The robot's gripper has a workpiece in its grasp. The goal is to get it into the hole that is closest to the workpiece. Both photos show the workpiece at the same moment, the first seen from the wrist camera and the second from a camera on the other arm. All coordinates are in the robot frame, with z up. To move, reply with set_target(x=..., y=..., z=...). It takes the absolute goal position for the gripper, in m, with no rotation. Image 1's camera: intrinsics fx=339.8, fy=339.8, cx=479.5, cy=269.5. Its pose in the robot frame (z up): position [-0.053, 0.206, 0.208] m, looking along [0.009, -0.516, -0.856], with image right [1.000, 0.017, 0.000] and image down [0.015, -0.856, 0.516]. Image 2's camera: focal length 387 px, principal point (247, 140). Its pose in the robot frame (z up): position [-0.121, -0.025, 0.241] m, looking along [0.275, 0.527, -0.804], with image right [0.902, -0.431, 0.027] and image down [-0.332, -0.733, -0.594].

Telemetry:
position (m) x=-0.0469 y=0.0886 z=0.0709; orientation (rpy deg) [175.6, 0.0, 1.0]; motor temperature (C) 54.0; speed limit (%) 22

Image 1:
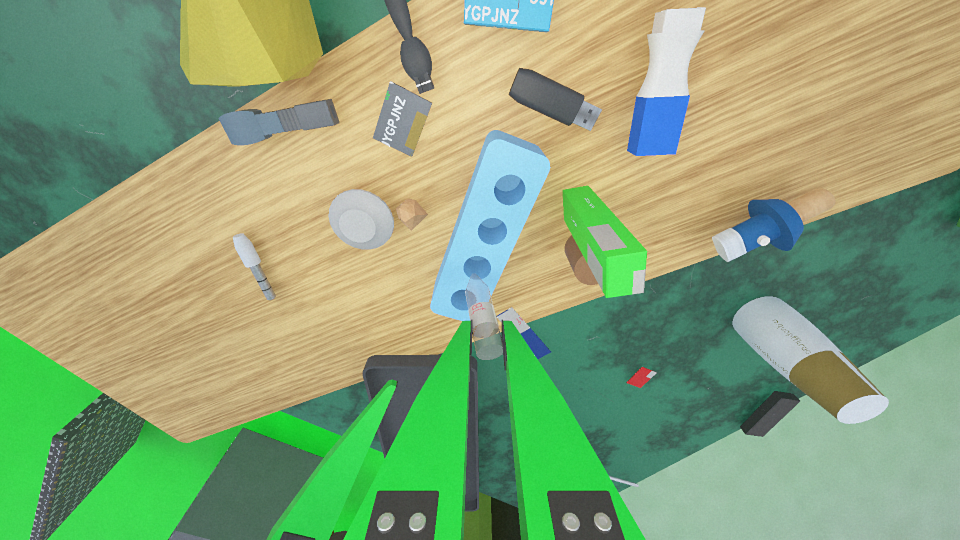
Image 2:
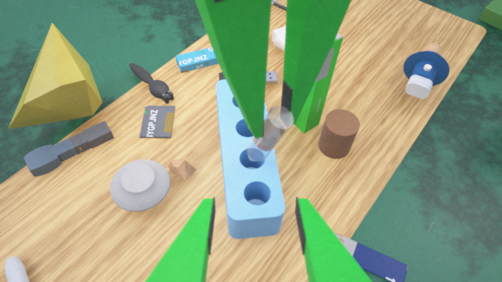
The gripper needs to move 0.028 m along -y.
set_target(x=-0.0469, y=0.0606, z=0.0709)
